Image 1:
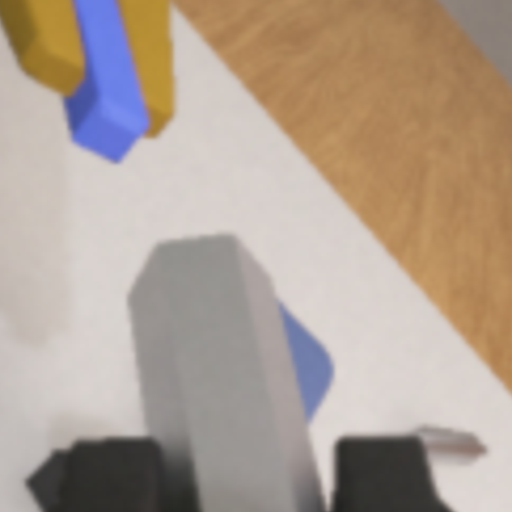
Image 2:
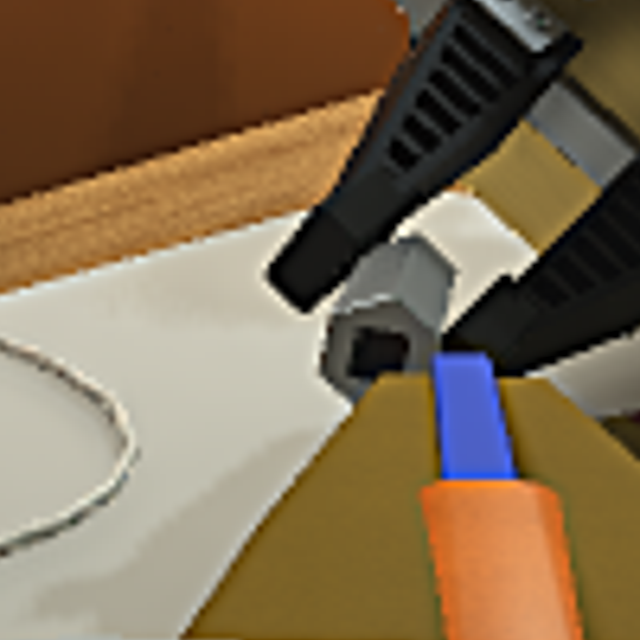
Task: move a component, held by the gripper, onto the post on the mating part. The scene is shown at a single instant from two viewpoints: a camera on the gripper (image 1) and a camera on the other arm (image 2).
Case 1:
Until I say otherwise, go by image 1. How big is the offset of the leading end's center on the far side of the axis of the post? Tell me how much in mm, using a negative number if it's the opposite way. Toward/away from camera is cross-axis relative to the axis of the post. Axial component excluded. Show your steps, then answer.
Image 1: leading end at [199, 284], post at [111, 139]
Image 2: leading end at [378, 356], post at [459, 380]
Let g be the gap along the axis, d the offset away from image 1's camera, and s the offset to the right in image 1
s ≈ 5.1 mm
In image 1 it looks 15.8 mm out along the axis: 0.64 g + 0.77 d - 0.02 s = 15.8
In image 2 it looks 4.3 mm out along the axis: 0.27 g - 0.53 d + 0.81 s = 4.3
Solving: g = 15.6 mm, d = 7.7 mm
So: 7.7
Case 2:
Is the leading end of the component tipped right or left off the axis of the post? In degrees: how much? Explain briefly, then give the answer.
Leading end at [199, 284]
20 mm back along its center line: [226, 428]
If it were straight, that would be at [240, 432]
The difference has a component of 11.8 px left
At about 10.1 px/mm, that's 11.8 / 10.1 = 1.2 mm
Its back end leans asin(1.2 / 20) = 3° that way, so its leading end points right
So: 3° right
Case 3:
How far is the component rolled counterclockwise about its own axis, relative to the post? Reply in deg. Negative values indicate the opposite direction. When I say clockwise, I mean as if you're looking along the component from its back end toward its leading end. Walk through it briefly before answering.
Across its leading end, its midline runs from [140, 267] to [254, 301]
Matched to the post, that would run from [146, 259] to [248, 308]
So it's rolled about 11° counterclockwise
So: 11
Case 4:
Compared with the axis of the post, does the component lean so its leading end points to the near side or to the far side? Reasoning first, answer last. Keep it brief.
Leading end at [199, 284]
20 mm back along its center line: [226, 428]
If it were straight, that would be at [240, 432]
The difference has a component of 6.8 px to the near side
At about 5.87 px/mm, that's 6.8 / 5.87 = 1.2 mm
Its back end leans asin(1.2 / 20) = 3° that way, so its leading end points to the far side
So: far side
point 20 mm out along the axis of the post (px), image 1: [145, 275]
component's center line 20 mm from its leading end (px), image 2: [392, 319]
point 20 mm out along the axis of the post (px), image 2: [453, 337]
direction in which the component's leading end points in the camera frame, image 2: [-0.13, 0.19, -0.97]
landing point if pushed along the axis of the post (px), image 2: [376, 392]
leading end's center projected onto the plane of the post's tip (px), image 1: [171, 183]
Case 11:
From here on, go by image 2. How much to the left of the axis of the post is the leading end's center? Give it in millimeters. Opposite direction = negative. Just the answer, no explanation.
9.2
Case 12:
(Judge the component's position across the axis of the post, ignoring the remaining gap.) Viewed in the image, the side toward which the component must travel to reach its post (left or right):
Right
